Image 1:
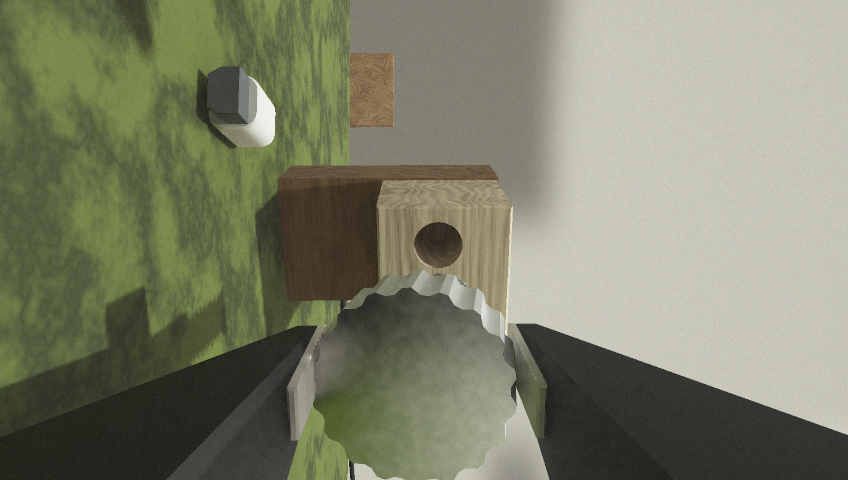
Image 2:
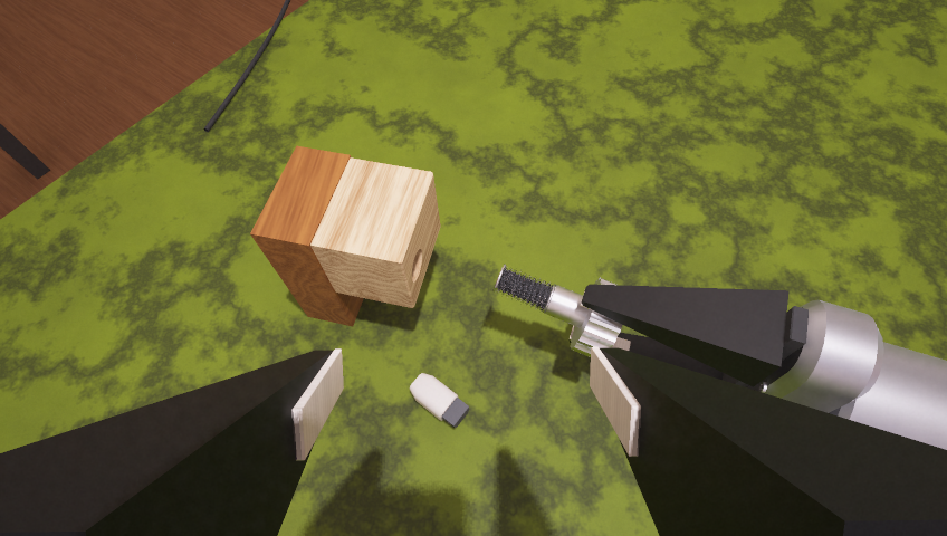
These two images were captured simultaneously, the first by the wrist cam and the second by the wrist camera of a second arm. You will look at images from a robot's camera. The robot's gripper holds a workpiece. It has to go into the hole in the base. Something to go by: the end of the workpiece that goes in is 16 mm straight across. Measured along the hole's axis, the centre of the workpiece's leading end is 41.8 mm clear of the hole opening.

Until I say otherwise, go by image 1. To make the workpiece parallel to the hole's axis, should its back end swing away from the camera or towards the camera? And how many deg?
9 deg away

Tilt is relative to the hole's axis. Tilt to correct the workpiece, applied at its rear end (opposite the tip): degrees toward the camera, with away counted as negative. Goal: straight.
-9°

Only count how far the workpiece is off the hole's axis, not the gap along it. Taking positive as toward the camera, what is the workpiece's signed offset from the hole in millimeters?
-2.1 mm

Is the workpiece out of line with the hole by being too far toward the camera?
No

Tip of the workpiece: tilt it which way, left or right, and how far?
7° to the left

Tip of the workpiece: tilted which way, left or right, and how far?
7° to the right

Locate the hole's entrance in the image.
(438,245)

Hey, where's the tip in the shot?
(444,298)

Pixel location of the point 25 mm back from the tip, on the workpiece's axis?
(434,326)

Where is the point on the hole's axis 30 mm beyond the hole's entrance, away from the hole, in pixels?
(442,276)

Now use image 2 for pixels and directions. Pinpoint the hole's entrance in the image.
(417,265)

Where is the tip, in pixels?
(498,277)

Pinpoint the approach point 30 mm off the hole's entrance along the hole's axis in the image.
(474,276)

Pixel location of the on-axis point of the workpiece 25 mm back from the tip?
(544,296)

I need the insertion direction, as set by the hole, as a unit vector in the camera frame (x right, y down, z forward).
[-0.97, -0.19, 0.14]

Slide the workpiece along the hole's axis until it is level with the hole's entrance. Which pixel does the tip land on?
(418,261)

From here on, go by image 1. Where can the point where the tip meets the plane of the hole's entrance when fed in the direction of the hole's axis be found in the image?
(438,251)
